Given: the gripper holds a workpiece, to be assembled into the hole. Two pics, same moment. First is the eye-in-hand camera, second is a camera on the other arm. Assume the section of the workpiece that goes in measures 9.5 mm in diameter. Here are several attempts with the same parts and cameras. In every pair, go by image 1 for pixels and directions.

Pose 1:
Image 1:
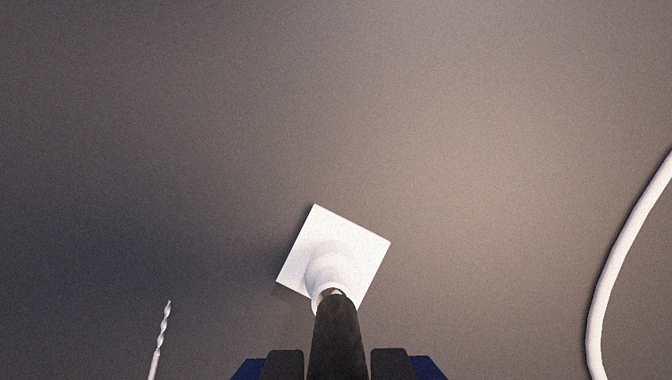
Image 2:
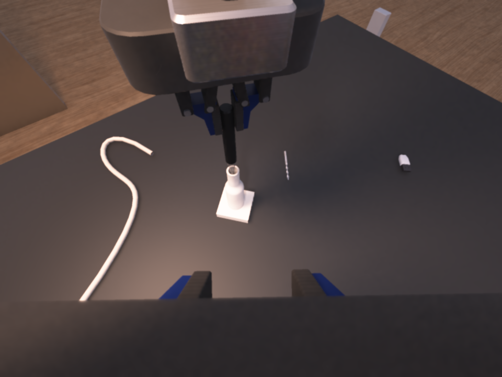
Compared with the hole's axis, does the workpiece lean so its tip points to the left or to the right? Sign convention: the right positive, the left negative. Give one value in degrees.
0
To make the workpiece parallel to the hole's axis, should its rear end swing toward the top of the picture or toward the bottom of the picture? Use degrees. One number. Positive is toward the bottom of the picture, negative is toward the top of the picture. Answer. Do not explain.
0
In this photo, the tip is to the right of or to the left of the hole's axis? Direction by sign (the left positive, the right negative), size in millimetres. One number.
-1.2
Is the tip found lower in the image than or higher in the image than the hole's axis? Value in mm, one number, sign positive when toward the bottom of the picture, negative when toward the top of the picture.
-3.5
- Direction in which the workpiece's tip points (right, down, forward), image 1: [0.00, 0.00, 1.00]
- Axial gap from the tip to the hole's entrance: 0.2 mm

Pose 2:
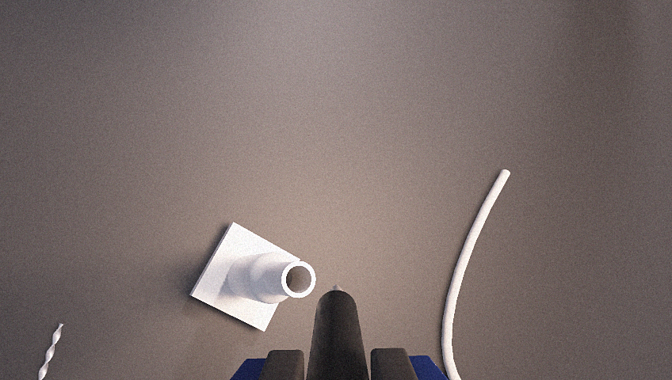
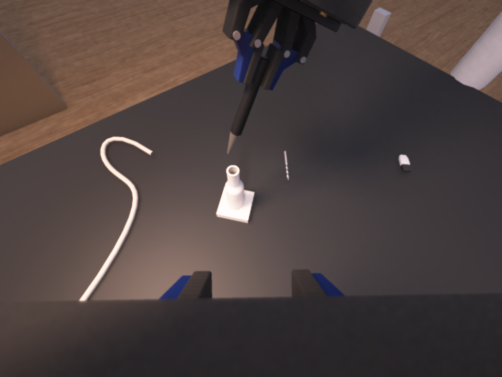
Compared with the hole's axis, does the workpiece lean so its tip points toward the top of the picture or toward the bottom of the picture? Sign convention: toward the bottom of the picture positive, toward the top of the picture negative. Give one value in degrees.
-13
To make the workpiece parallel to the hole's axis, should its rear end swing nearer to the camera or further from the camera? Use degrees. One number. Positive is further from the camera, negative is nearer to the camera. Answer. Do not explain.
23
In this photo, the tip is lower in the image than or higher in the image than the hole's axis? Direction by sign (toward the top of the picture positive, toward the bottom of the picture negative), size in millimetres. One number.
-1.9
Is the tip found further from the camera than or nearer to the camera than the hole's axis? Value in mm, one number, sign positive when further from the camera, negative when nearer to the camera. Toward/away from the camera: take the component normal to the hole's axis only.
3.0
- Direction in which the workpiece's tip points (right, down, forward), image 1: [0.00, -0.02, 1.00]
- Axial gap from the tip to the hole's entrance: 28.0 mm
